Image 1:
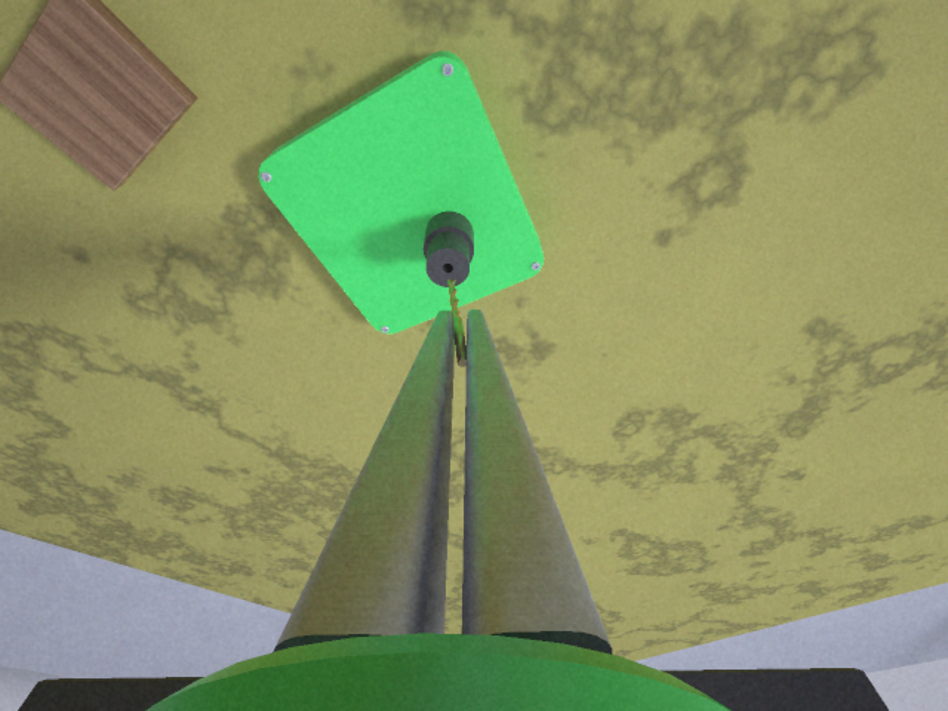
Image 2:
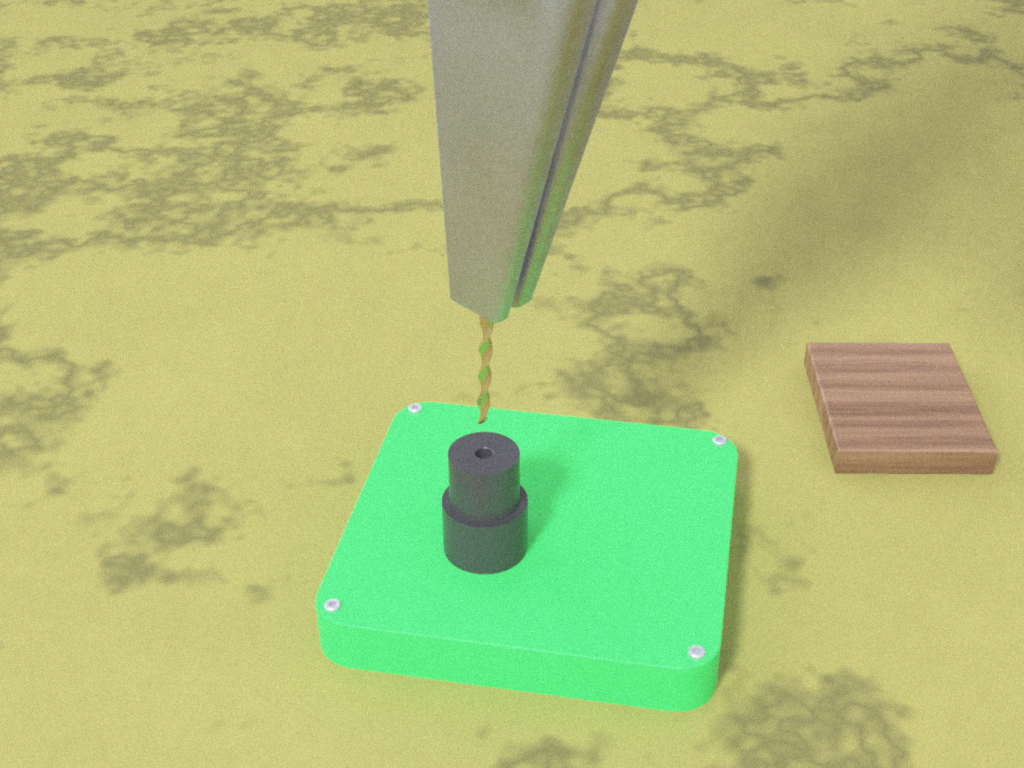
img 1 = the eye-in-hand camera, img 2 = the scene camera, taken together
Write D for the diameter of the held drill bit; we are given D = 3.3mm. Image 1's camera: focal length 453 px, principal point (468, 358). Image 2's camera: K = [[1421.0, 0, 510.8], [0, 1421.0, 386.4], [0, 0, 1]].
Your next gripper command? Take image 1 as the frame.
Tilt the held drill bit's back end 4° left and 7° to the far side, pivoting on its leading end. Shift the held drill bit 1.8 mm left and 1.4 mm to the far side. Then guide it straight in.
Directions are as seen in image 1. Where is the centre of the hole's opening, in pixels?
(447, 268)
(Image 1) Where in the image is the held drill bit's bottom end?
(451, 280)
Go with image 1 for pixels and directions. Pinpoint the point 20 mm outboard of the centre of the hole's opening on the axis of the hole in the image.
(446, 296)
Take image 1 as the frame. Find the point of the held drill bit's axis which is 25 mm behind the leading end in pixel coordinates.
(456, 311)
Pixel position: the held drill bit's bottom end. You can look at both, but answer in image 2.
(482, 420)
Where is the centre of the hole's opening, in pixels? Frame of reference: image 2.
(483, 452)
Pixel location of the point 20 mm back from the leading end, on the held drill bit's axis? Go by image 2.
(485, 358)
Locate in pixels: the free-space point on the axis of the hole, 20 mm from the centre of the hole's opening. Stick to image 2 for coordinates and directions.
(482, 386)
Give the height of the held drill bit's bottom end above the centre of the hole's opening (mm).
11.5
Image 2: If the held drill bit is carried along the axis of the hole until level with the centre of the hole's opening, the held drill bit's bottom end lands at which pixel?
(483, 458)
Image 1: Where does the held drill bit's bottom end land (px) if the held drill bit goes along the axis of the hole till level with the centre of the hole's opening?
(452, 265)
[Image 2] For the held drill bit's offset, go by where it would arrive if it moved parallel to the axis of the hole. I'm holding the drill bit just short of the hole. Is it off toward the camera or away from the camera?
It's off toward the camera.
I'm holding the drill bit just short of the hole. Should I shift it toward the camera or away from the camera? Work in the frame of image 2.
I should shift it away from the camera.
